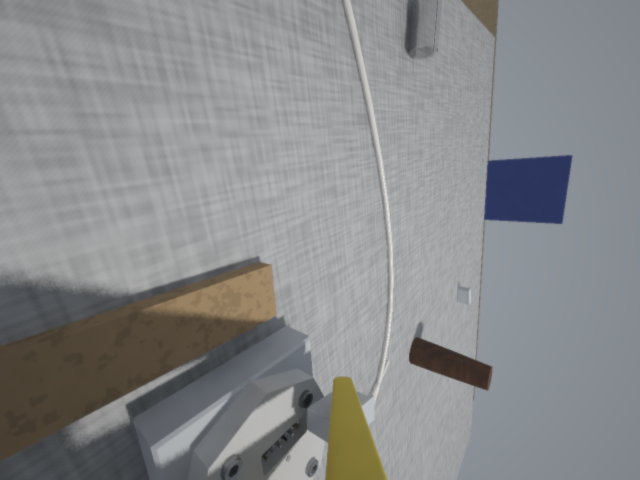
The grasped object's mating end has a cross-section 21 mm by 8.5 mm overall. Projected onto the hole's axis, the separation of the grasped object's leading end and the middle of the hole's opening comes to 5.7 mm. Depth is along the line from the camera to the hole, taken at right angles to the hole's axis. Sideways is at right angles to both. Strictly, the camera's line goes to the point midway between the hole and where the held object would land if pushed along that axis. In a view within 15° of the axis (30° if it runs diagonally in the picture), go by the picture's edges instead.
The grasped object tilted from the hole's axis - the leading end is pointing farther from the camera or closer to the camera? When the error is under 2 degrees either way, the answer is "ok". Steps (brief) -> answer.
Leading end at [326, 405]
10 mm back along its center line: [347, 417]
If it were straight, that would be at [347, 419]
The difference has a component of 1.2 px closer to the camera
At about 1.31 px/mm, that's 1.2 / 1.31 = 0.9 mm
Its rear end leans asin(0.9 / 10) = 5° that way, so its leading end points farther from the camera
So: farther
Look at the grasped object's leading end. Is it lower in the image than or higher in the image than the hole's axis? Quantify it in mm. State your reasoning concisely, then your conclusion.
Leading end at [326, 405], hole at [286, 442]
Gap along the axis ≈ 5.7 mm
Pushed straight in, it lands at [315, 398]
Its miss has a component of 52.7 px up in the image
Scale that way ≈ 3.07 px/mm
Offset = 52.7 / 3.07 = 17.2 mm
So: 17.2 mm higher
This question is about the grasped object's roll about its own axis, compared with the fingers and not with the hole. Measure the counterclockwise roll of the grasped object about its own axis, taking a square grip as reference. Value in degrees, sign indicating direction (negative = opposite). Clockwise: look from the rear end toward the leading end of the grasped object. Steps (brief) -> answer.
Across its leading end, its midline runs from [326, 394] to [326, 416]
Square in the fingers, that would run from [324, 396] to [327, 415]
So it's rolled about 12° clockwise
So: -12
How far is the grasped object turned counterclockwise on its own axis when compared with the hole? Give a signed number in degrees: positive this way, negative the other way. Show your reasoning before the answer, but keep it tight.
Across its leading end, its midline runs from [326, 394] to [326, 416]
Matched to the hole, that would run from [324, 396] to [327, 415]
So it's rolled about 12° clockwise
So: -12
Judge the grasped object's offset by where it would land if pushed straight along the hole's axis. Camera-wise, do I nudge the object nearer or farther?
nearer
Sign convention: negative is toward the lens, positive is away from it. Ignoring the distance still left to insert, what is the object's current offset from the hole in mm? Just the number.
3.2
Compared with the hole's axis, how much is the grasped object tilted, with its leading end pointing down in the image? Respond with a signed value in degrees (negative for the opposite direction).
3
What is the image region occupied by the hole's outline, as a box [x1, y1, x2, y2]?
[260, 412, 307, 476]
